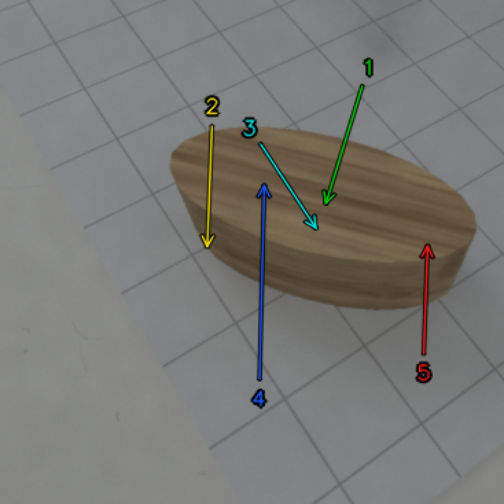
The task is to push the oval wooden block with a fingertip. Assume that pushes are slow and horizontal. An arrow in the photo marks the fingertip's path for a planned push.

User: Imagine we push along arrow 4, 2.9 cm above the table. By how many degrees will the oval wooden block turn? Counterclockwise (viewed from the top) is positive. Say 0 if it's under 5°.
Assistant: -39

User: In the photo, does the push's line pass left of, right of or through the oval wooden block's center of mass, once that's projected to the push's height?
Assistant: Left of it

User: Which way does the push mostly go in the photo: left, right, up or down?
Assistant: up

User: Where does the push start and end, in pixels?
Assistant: From (259, 379) to (264, 185)
